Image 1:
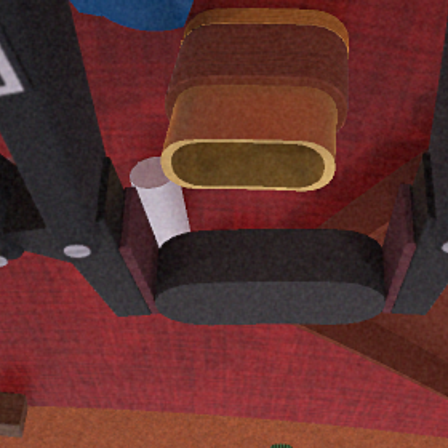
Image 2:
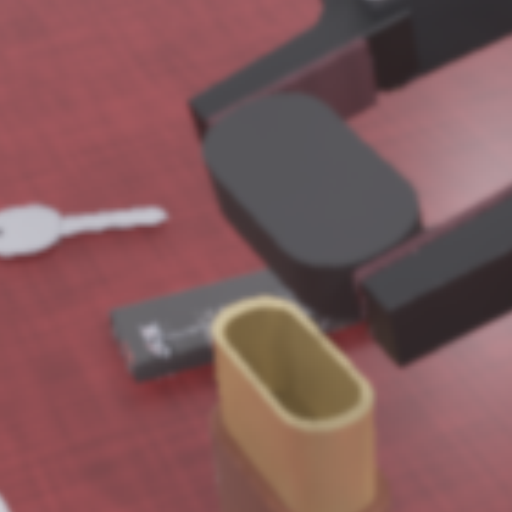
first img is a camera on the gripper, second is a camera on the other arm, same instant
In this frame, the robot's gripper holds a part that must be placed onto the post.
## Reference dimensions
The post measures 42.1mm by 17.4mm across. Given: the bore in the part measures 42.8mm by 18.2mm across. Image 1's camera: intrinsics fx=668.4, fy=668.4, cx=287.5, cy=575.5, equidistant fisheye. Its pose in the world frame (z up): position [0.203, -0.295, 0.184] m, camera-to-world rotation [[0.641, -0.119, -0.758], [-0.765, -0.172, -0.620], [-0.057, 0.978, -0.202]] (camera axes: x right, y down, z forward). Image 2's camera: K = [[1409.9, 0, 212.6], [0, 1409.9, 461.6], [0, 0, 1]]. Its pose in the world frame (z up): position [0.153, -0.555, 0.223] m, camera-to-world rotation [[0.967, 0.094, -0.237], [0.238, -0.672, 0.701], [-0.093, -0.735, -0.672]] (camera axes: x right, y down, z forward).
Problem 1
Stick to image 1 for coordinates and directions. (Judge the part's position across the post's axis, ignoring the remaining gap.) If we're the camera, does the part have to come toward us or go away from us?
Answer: away from us

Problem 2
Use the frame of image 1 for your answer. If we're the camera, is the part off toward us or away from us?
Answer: toward us

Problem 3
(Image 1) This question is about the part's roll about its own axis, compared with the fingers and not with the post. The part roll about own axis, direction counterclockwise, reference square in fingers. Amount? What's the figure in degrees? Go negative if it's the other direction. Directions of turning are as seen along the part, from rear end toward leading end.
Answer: 0

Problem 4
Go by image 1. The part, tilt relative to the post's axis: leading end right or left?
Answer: Left

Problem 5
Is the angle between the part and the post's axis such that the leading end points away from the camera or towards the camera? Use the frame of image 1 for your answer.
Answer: Towards

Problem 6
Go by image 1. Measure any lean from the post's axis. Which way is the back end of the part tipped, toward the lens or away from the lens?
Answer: Away from the lens
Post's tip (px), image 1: [247, 165]
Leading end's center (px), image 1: [270, 253]
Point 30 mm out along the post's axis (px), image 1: [235, 256]
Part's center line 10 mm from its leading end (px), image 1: [270, 295]
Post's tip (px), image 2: [290, 360]
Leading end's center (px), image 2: [319, 229]
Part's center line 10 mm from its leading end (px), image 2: [308, 183]
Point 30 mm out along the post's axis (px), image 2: [280, 222]
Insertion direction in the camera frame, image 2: [0.09, 0.73, 0.67]
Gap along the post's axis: 32 mm
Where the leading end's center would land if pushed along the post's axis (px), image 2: [327, 377]
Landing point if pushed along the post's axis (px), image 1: [280, 156]
